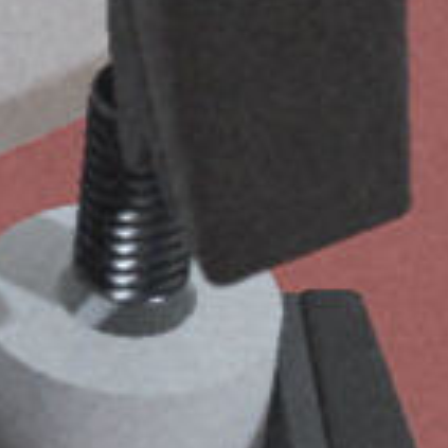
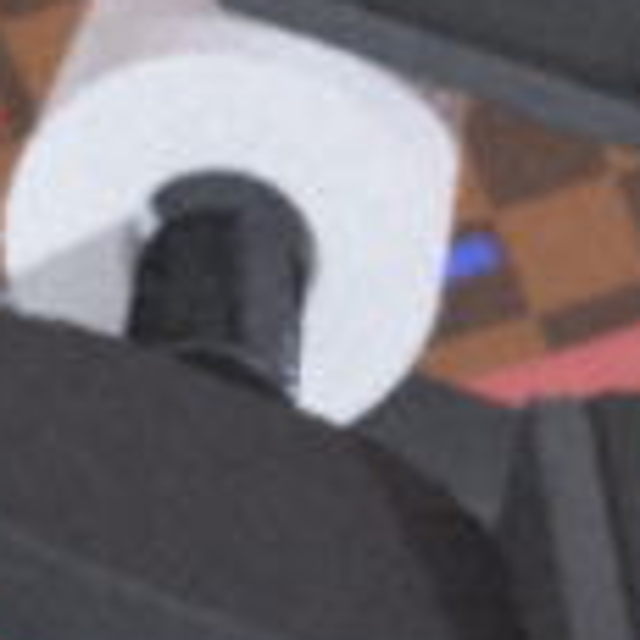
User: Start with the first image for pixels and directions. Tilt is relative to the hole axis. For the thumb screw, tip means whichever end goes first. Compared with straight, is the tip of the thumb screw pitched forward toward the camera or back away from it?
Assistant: The tip is pitched back away from the camera.
